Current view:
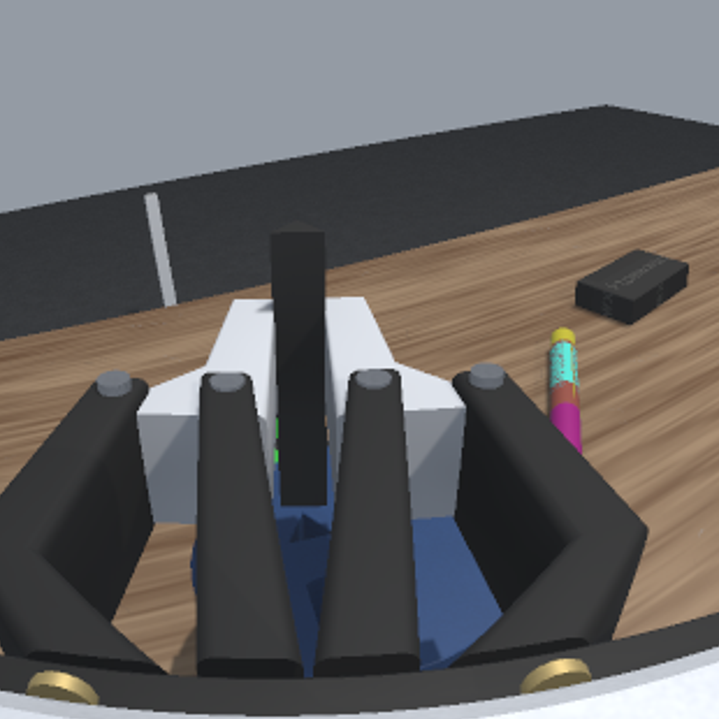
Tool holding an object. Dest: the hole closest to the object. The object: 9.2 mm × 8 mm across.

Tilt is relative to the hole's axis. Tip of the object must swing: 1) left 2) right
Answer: 2
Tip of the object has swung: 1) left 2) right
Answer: 1
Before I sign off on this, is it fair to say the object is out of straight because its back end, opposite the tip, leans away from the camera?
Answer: Yes
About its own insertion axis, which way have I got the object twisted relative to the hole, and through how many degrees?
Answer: Clockwise, through 11 degrees.
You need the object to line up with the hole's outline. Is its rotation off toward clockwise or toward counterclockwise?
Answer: It's off toward clockwise.
